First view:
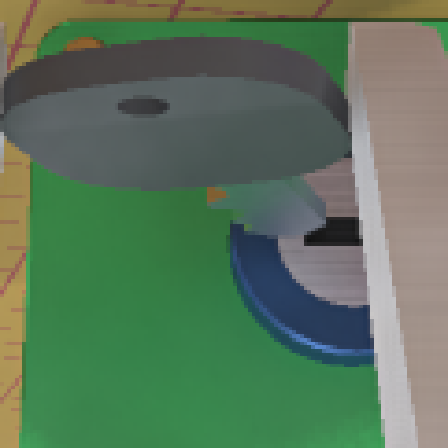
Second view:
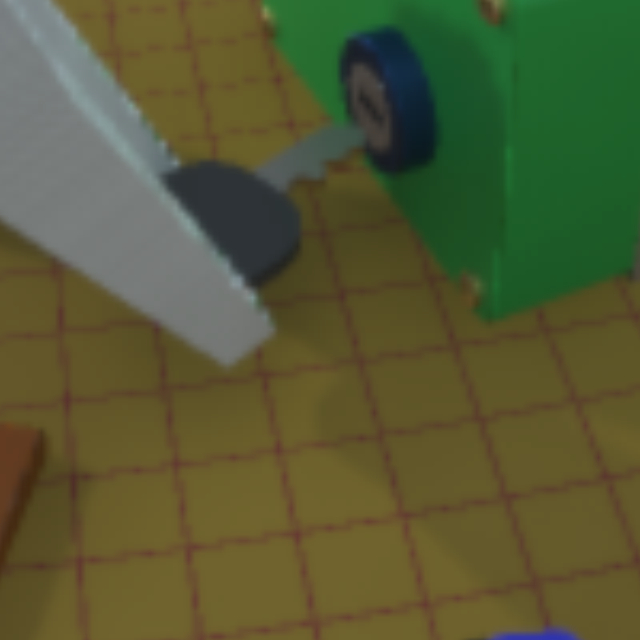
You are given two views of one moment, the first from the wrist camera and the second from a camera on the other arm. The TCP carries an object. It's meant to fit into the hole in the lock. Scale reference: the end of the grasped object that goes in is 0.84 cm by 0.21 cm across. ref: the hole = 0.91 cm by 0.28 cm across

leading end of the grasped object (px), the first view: (290, 225)
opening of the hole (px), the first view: (350, 230)
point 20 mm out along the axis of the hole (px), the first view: (371, 170)
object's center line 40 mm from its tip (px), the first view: (139, 83)
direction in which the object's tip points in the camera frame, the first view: [0.33, 0.47, 0.82]
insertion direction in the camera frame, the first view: [0.00, 0.48, 0.88]
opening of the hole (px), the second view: (370, 106)
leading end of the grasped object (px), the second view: (359, 133)
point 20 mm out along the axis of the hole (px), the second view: (252, 141)
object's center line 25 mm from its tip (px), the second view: (236, 212)
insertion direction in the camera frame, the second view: [0.95, -0.26, 0.16]
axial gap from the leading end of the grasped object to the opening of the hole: 5 mm
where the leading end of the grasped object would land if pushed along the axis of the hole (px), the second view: (387, 124)
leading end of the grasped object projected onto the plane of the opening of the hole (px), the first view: (287, 238)
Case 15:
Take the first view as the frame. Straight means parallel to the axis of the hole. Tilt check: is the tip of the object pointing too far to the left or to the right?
right
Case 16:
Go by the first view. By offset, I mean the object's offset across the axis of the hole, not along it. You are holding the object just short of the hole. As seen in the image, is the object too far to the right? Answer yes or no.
No
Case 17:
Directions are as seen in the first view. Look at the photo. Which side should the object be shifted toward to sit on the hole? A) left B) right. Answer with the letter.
B
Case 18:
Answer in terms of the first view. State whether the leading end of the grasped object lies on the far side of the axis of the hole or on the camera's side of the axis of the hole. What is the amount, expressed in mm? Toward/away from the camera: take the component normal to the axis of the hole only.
camera's side, 3 mm
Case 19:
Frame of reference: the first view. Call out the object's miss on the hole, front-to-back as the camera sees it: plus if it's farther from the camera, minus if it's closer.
-3 mm
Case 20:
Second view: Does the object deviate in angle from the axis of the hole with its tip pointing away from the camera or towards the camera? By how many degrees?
away, 14°
